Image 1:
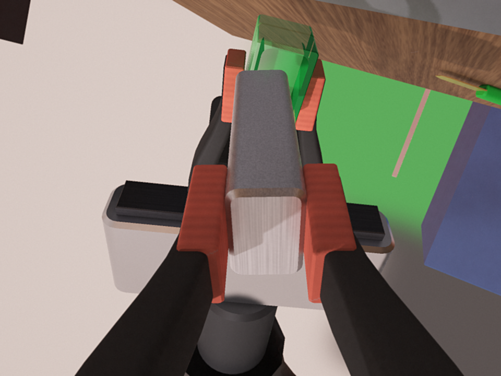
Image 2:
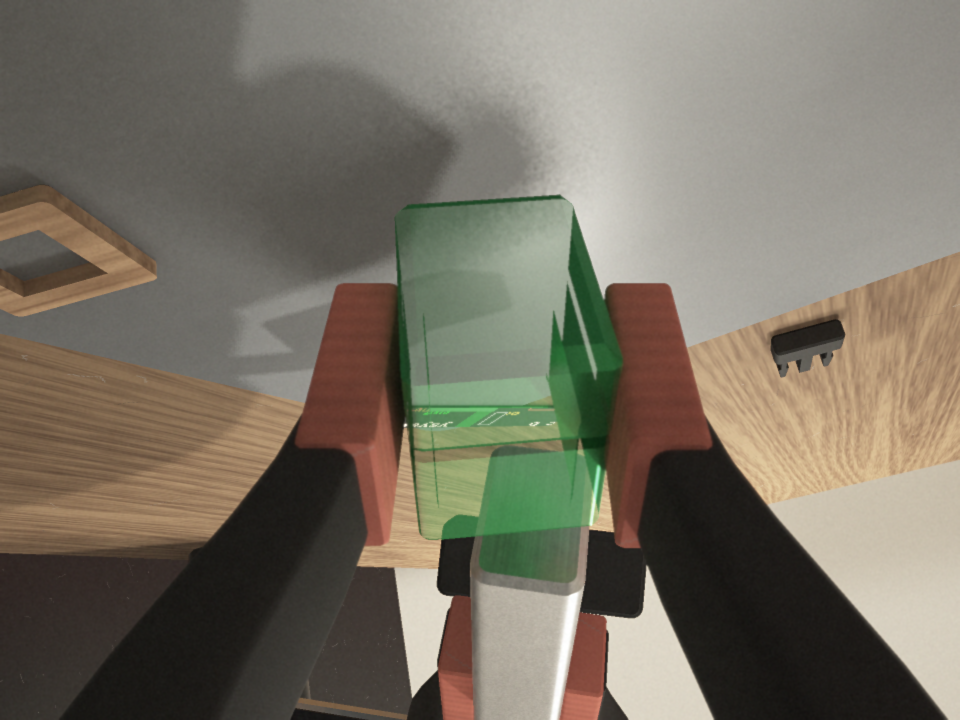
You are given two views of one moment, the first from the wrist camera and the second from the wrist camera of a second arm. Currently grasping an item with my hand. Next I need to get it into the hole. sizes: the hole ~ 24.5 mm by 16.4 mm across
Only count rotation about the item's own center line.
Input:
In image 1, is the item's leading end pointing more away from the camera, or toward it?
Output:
Away
